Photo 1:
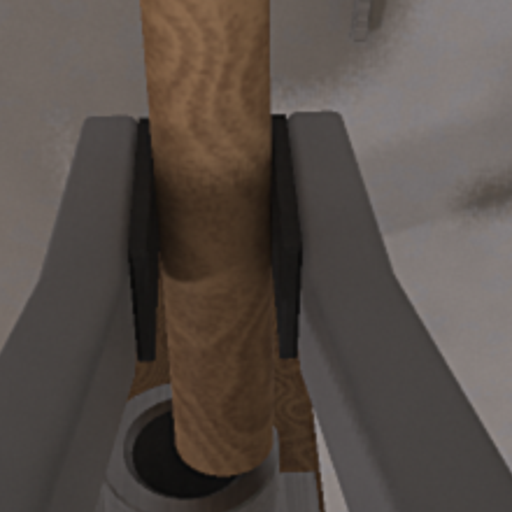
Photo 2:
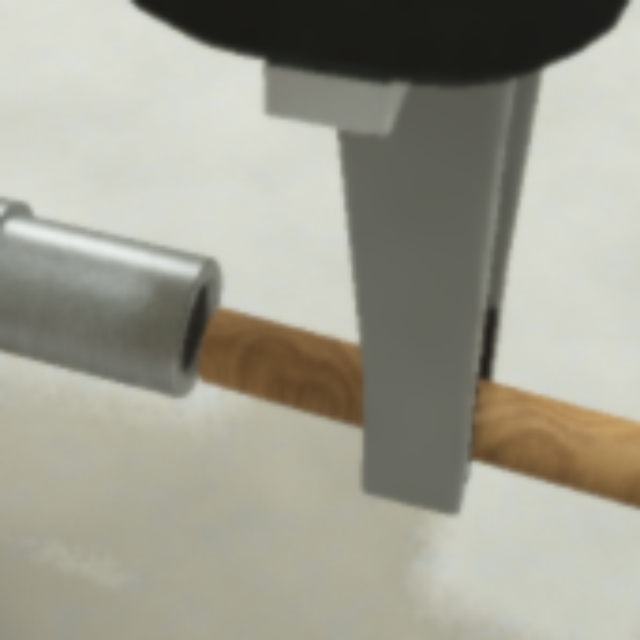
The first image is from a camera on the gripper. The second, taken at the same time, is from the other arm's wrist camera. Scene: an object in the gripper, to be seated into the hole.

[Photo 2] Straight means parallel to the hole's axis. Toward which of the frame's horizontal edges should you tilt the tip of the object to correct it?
Toward the bottom edge

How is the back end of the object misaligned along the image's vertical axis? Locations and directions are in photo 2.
Tilted down

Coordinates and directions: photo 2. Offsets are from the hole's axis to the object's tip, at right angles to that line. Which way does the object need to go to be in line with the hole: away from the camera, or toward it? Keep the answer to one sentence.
It needs to go away from the camera.

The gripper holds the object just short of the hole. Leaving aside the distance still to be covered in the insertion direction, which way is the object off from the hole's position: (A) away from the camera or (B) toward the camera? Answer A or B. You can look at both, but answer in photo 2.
B

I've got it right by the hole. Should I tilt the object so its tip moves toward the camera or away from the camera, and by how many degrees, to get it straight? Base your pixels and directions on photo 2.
Tip away from the camera, 3°

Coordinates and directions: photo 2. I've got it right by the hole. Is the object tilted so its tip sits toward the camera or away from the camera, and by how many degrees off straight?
Tip toward the camera, 3°

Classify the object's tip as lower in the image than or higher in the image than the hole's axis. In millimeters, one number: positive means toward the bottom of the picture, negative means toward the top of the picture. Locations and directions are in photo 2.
+2.0

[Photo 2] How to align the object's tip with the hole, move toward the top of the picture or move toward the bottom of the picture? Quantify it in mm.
Up, 2.0 mm

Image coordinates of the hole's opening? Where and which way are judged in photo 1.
(188, 445)

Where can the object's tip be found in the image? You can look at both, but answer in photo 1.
(224, 441)

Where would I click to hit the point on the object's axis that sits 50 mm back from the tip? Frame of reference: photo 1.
(209, 102)

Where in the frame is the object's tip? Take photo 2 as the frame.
(208, 343)

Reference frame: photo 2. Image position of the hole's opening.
(199, 328)

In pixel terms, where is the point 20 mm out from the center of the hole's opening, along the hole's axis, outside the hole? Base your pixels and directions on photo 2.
(314, 357)

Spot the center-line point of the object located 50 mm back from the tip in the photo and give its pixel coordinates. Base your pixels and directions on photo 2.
(512, 429)

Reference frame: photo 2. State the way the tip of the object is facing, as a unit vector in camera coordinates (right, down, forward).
[-0.94, -0.24, 0.24]

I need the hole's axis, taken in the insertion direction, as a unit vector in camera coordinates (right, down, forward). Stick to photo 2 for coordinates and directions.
[-0.94, -0.20, 0.28]

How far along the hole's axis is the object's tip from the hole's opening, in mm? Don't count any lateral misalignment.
3.3 mm

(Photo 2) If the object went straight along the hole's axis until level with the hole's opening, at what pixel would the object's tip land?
(189, 338)

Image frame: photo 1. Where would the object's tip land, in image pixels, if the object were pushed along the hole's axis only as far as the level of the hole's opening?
(225, 458)

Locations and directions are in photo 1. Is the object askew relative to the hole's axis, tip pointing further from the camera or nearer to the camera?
Nearer
